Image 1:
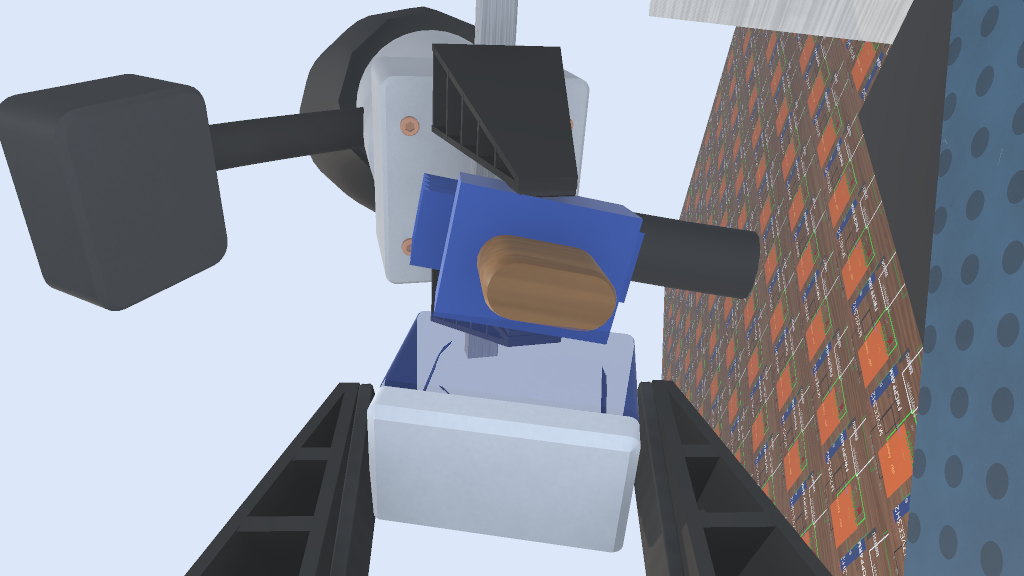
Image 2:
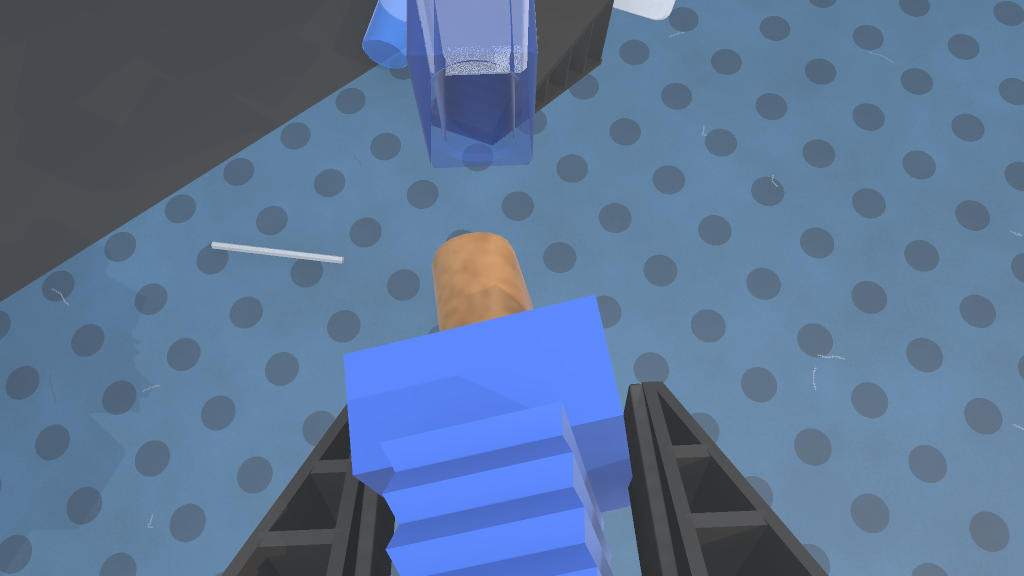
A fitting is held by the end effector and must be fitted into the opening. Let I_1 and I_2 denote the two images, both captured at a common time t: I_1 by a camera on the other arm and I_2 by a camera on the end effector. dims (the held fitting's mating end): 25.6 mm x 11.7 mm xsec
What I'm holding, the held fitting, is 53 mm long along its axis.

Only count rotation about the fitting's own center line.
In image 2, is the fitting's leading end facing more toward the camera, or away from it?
Away
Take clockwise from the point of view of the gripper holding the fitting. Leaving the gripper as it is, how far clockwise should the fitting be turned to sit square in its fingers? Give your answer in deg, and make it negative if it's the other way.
10
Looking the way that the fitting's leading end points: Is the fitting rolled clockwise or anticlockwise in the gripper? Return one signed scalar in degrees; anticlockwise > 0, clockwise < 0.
10
